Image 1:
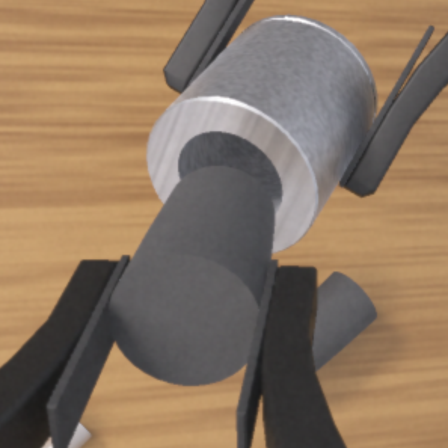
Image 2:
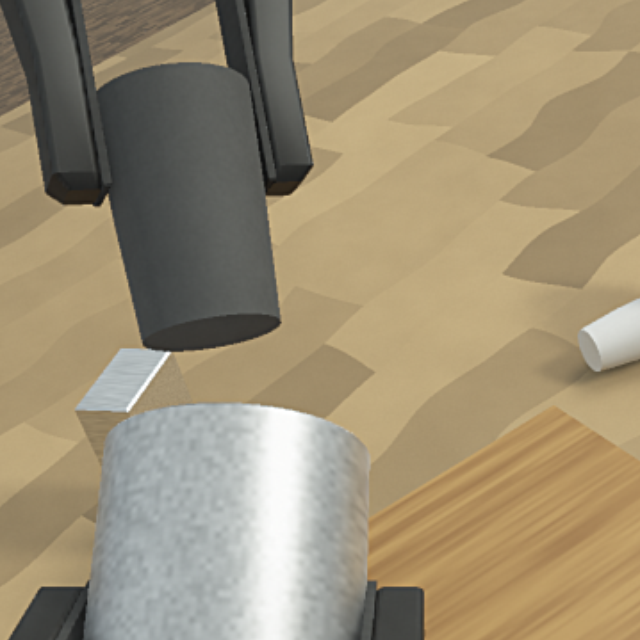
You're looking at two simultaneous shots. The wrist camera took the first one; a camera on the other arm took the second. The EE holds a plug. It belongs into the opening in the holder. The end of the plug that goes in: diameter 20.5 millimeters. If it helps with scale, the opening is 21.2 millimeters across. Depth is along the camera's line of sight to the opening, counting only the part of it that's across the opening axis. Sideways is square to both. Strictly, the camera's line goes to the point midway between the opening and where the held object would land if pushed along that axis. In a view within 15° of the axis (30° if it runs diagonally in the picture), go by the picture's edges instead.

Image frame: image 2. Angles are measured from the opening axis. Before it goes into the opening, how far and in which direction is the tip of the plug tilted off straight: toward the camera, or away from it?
13° away from the camera
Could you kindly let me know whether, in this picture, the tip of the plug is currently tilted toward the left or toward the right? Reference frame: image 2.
The tip is tilted toward the right.
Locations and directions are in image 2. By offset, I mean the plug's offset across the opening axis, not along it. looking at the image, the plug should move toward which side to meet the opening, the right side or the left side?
the right side
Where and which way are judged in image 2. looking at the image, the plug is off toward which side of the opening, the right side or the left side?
the left side
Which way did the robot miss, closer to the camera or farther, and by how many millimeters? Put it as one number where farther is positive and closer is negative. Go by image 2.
-4.8 mm
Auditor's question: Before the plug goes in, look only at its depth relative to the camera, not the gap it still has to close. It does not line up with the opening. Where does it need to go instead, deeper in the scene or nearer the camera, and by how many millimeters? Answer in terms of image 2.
Deeper in the scene, 4.8 mm
